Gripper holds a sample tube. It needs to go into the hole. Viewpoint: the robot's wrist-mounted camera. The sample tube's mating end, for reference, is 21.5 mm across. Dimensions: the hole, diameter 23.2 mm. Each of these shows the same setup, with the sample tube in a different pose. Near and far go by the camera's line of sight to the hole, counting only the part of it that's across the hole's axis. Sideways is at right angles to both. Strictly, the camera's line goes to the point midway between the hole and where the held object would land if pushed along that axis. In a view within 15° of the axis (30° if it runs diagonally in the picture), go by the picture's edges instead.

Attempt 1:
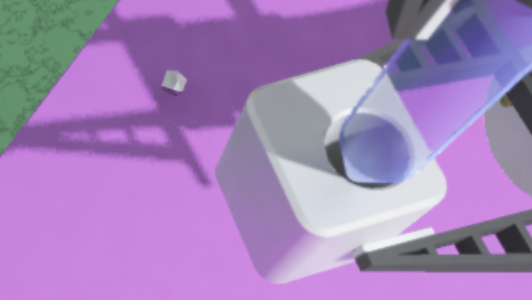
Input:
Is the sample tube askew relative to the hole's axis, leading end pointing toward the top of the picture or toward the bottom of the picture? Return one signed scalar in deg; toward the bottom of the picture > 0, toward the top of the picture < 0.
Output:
1
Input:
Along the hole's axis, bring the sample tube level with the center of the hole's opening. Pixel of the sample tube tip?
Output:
[352, 175]

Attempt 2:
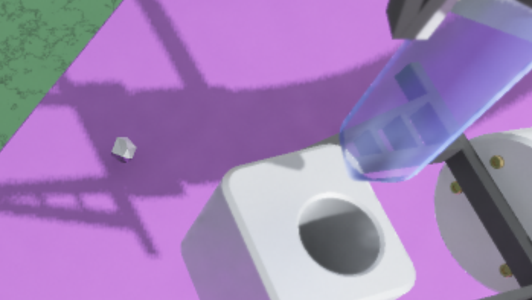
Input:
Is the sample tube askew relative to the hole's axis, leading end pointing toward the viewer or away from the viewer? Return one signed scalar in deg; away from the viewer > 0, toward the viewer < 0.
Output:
5
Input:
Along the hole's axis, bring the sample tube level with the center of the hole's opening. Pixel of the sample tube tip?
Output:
[334, 194]
